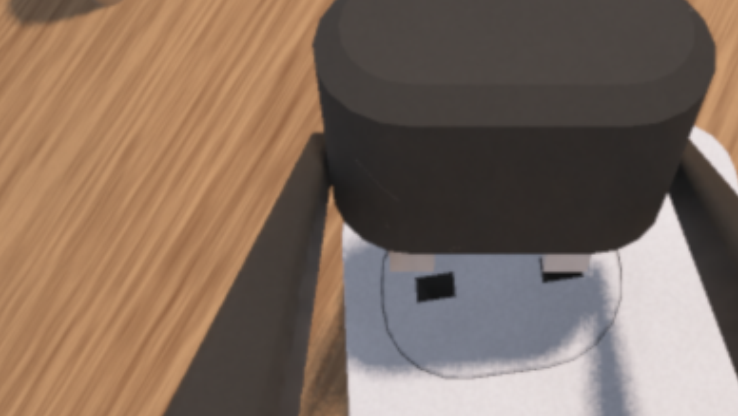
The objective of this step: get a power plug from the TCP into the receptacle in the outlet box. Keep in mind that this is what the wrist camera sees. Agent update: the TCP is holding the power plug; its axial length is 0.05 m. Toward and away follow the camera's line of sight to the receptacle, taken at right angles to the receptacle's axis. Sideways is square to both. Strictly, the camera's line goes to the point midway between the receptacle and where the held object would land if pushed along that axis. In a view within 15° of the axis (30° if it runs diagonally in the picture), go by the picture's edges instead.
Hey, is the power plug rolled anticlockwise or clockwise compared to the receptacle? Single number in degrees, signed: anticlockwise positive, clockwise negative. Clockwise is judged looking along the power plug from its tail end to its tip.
-3.3
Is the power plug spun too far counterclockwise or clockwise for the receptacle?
Clockwise
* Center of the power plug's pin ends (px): (487, 261)
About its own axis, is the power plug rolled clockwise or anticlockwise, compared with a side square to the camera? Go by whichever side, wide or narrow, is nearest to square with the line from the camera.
Anticlockwise
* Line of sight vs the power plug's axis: 29.1 deg
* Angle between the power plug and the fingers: 65.2 deg
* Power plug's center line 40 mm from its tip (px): (508, 86)
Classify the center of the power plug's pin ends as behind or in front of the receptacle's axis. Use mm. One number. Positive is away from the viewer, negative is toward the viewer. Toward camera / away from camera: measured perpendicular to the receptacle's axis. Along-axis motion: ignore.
-6.6
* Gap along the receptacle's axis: 24.6 mm
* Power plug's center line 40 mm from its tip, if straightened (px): (418, 139)
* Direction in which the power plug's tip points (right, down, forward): [0.00, 0.57, 0.82]
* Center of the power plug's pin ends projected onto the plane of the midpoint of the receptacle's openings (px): (515, 309)
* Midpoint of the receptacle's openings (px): (497, 277)
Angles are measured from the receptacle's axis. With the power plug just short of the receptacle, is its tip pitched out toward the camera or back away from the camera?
Out toward the camera
